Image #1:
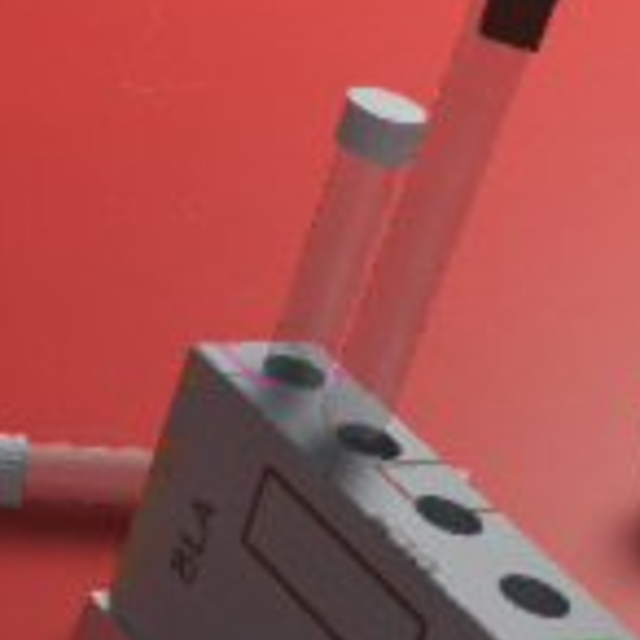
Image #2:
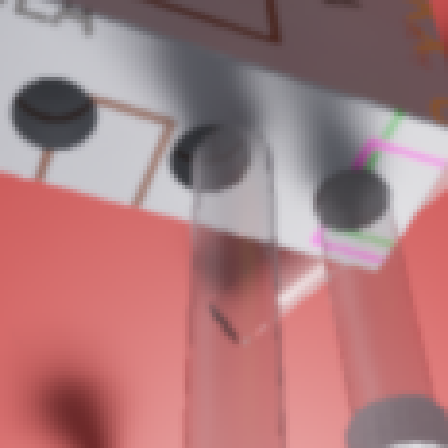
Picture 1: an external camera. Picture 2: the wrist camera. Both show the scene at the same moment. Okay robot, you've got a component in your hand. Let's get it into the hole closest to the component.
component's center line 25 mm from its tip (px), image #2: (234, 248)
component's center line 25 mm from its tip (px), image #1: (390, 319)
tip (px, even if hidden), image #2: (233, 159)
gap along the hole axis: 3 mm
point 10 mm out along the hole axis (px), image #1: (384, 396)
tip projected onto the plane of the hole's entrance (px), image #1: (348, 433)
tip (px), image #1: (352, 422)
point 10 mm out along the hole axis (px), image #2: (214, 201)
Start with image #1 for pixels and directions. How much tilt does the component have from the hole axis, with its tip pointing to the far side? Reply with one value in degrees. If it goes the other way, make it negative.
10
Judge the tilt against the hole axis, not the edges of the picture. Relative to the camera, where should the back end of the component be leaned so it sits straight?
Away from the camera
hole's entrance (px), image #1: (368, 440)
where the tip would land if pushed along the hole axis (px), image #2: (232, 148)
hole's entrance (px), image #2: (209, 160)
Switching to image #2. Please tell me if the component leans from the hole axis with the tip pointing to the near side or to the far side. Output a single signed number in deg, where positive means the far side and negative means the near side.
9
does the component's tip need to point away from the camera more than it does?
no
